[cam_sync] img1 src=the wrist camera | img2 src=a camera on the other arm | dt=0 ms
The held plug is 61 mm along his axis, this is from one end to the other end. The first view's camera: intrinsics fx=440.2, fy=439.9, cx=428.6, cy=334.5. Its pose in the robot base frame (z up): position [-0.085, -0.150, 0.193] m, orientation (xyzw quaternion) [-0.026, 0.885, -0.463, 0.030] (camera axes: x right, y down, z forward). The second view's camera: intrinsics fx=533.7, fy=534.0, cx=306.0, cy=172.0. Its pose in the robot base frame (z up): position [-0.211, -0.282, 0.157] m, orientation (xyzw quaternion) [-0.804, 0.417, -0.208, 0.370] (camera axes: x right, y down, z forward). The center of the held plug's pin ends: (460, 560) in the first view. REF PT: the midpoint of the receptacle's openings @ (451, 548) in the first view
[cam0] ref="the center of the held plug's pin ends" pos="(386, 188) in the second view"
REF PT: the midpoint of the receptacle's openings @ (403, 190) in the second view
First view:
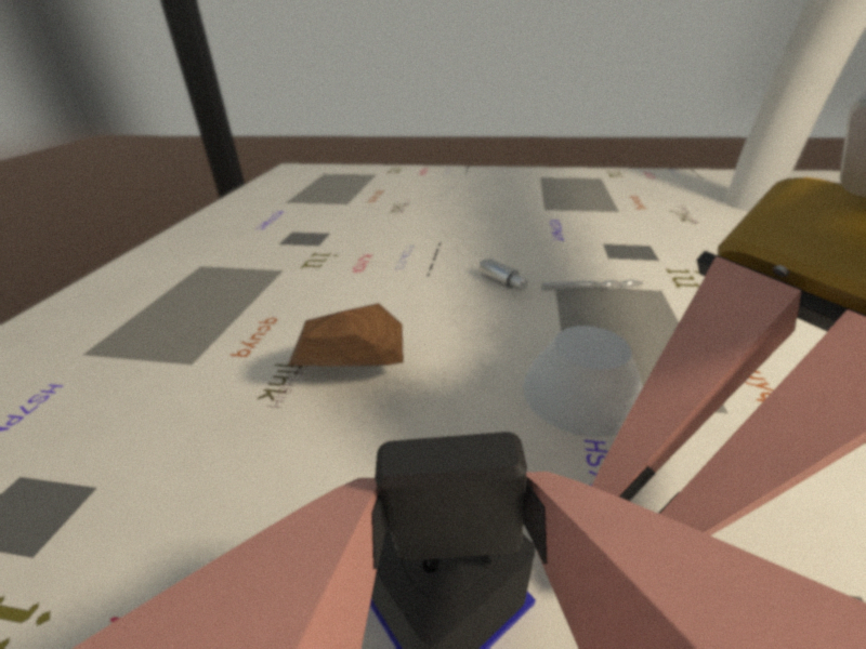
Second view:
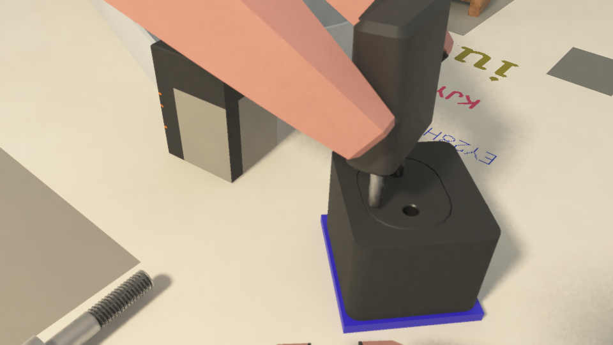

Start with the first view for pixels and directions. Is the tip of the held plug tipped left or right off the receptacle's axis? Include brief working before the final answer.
Tip at (460, 560)
50 mm back along its center line: (451, 477)
If it were straight, that would be at (463, 467)
The difference has a component of 11.5 px left
At about 3.56 px/mm, that's 11.5 / 3.56 = 3.2 mm
Its top leans asin(3.2 / 50) = 4° that way, so its tip points right
So: right

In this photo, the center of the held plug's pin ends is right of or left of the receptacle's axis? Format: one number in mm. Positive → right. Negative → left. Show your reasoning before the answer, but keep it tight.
Tip at (460, 560), receptacle at (451, 548)
Gap along the axis ≈ 1.0 mm
Pushed straight in, it lands at (460, 561)
Its miss has a component of 9.8 px right
Scale that way ≈ 2.83 px/mm
Offset = 9.8 / 2.83 = 3.5 mm
So: 3.5

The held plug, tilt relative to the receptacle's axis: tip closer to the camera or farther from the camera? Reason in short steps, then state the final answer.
Tip at (460, 560)
50 mm back along its center line: (451, 477)
If it were straight, that would be at (463, 467)
The difference has a component of 9.8 px closer to the camera
At about 2.93 px/mm, that's 9.8 / 2.93 = 3.3 mm
Its top leans asin(3.3 / 50) = 4° that way, so its tip points farther from the camera
So: farther

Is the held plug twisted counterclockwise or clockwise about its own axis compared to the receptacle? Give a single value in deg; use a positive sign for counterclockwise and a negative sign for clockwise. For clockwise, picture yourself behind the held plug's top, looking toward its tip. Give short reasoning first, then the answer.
Across its tip, its midline runs from (427, 562) to (494, 558)
Matched to the receptacle, that would run from (434, 583) to (485, 539)
So it's rolled about 36° clockwise
So: -36

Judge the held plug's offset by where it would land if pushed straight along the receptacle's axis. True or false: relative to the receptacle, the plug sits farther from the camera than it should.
False
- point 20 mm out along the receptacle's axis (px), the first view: (451, 515)
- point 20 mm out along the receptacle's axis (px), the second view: (412, 141)
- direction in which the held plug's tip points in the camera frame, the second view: [-0.01, 0.82, 0.57]
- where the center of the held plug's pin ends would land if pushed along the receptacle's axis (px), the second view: (385, 190)

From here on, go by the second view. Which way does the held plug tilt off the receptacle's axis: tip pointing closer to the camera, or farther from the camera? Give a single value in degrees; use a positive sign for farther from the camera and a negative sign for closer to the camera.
-5

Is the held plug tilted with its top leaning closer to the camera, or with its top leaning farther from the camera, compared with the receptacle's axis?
farther

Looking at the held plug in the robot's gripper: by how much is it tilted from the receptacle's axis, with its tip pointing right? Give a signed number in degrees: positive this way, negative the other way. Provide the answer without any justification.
2

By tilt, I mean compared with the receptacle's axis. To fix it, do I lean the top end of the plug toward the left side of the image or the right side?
Right side
